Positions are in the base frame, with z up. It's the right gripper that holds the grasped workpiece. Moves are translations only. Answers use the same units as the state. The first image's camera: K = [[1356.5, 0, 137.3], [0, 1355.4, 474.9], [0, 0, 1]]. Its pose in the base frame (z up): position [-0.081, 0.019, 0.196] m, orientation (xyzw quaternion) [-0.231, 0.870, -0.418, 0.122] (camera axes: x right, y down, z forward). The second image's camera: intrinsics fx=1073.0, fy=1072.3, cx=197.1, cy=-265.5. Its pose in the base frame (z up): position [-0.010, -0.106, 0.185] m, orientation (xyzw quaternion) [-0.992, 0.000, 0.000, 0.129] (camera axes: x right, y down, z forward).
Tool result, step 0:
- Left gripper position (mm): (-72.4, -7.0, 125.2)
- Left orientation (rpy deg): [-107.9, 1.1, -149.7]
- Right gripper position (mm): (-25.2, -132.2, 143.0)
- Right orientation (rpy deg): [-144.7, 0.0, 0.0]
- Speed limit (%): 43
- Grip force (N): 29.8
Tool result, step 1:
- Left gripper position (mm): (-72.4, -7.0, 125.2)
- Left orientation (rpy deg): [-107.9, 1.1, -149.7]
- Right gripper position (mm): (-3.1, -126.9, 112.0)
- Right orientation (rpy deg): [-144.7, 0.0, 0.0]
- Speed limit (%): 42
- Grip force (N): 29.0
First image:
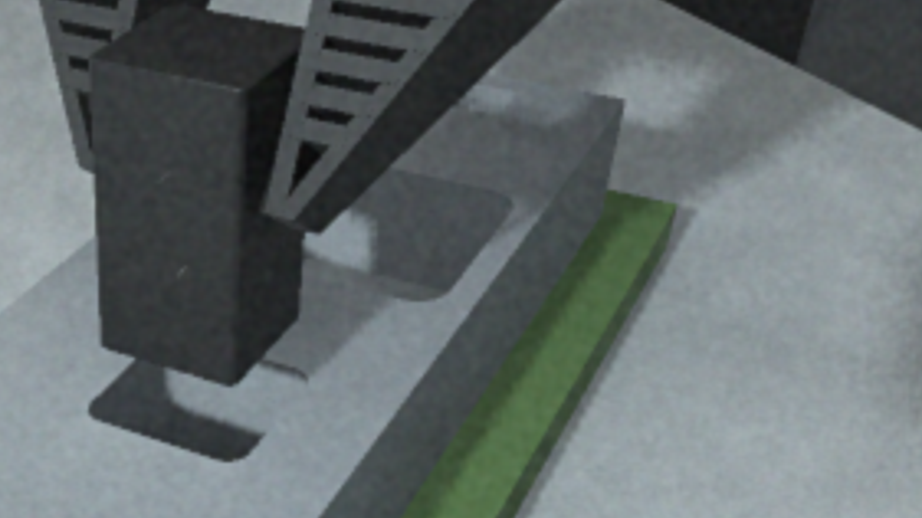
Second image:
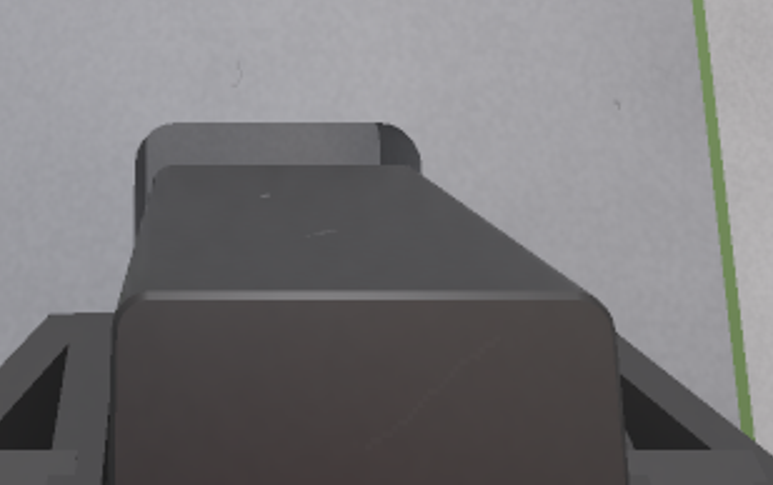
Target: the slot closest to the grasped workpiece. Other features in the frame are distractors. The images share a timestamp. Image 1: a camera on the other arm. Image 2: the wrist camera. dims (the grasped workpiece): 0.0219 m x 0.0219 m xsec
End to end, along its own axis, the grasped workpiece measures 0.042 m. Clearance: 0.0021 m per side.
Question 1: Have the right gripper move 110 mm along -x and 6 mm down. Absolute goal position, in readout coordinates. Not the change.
(-113.1, -126.9, 106.0)
